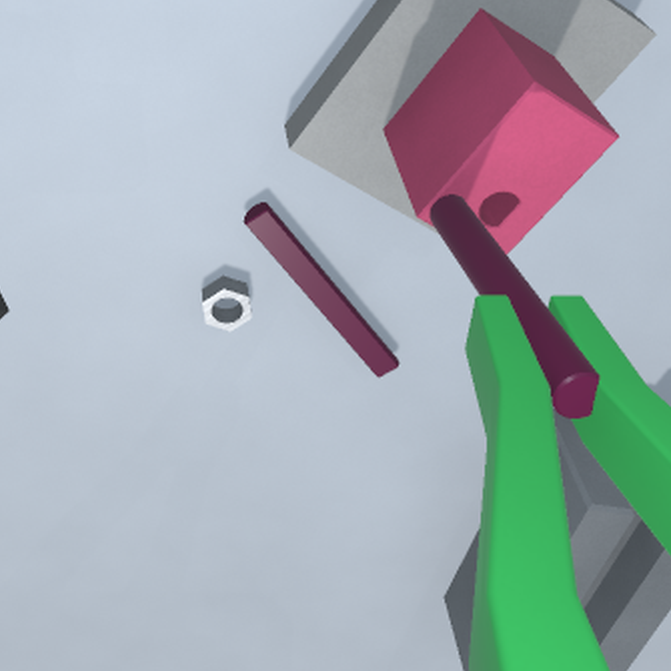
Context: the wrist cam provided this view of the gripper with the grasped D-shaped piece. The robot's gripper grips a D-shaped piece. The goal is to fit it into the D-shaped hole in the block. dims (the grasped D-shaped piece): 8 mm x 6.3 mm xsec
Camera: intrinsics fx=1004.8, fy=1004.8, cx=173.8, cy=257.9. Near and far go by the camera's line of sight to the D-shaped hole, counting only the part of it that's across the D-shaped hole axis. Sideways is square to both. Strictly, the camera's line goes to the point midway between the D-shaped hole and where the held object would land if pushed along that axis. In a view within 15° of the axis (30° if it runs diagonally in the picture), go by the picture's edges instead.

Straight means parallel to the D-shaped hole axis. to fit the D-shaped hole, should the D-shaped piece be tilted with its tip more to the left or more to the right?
right
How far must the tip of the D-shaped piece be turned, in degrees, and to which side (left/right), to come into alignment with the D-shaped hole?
6 degrees, right
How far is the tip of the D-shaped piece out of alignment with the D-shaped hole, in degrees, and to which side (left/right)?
6 degrees, left
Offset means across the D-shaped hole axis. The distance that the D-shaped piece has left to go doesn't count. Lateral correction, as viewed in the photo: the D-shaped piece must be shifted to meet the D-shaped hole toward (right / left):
Right
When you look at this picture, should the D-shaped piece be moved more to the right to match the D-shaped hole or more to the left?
right
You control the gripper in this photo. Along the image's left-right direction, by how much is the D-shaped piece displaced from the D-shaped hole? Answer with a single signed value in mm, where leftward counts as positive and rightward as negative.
+9 mm
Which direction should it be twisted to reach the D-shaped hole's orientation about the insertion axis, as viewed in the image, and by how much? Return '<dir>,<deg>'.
clockwise,31
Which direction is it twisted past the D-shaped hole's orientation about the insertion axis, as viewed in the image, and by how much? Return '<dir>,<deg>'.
counterclockwise,31
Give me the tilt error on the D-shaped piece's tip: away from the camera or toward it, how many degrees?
Away from the camera, 5°
